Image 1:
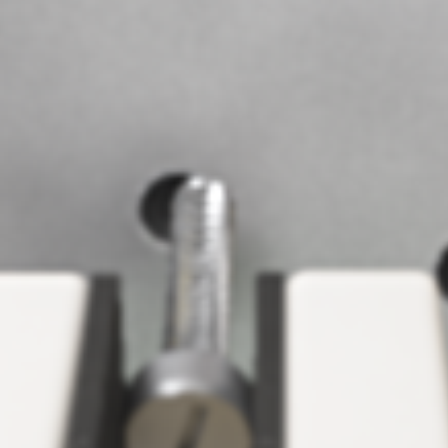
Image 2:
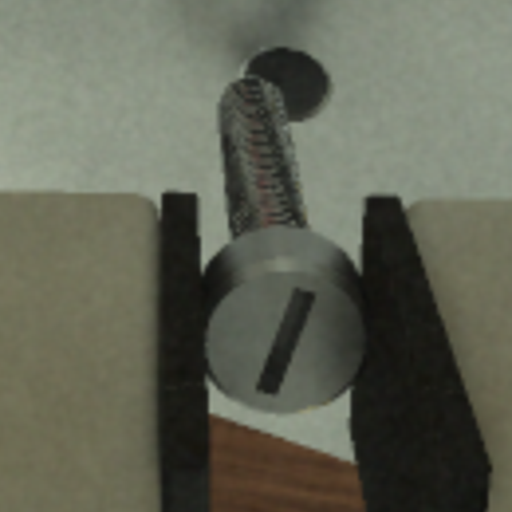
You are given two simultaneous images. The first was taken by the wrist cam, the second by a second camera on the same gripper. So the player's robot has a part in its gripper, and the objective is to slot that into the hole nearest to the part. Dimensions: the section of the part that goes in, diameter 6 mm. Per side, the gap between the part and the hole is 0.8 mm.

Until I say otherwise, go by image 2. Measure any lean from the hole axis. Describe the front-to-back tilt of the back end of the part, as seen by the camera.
Leaning toward the camera
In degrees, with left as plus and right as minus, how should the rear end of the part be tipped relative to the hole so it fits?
+8°
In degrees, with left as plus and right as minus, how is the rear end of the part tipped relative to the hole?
-8°
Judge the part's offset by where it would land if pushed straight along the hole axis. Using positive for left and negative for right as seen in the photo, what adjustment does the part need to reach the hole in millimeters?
-2.5 mm
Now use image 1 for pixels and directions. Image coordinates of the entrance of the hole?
(175,209)
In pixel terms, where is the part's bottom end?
(205,203)
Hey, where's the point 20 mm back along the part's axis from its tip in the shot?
(197,306)
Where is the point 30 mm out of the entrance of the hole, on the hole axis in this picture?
(222,275)
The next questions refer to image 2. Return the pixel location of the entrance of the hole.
(284,85)
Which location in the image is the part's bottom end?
(250,106)
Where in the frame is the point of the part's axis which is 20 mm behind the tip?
(264,200)
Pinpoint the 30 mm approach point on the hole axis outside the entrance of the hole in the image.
(231,323)
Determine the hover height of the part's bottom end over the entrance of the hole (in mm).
2.5
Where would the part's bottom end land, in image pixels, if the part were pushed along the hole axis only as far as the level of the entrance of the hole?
(254,90)
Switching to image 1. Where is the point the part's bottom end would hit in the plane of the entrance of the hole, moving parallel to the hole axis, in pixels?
(201,199)
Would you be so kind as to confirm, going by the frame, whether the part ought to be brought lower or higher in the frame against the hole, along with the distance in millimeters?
Lower, 1.0 mm
